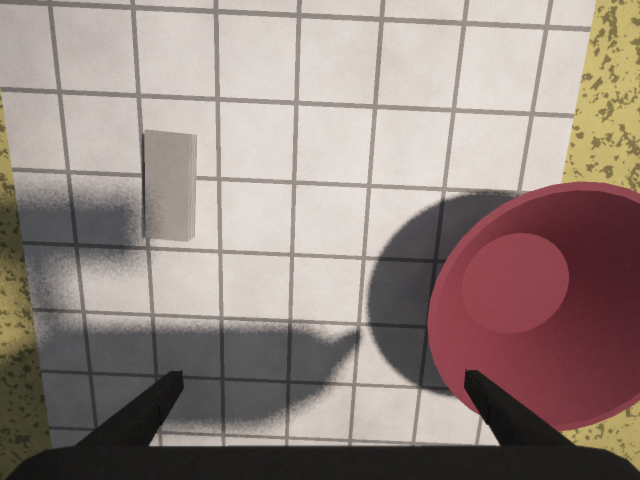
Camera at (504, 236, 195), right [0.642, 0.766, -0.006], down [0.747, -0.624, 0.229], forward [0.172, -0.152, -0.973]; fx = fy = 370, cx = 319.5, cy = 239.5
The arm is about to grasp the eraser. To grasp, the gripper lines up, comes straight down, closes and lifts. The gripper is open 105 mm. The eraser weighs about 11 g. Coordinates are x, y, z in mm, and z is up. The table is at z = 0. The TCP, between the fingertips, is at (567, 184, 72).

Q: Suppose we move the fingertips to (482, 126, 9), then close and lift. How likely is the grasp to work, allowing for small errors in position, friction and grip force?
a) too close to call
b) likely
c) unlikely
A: c

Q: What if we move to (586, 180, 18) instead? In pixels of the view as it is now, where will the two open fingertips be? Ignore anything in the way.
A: (240, 347) and (439, 346)

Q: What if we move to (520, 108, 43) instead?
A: (14, 366) and (242, 365)

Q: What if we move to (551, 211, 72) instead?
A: (205, 305) and (501, 304)
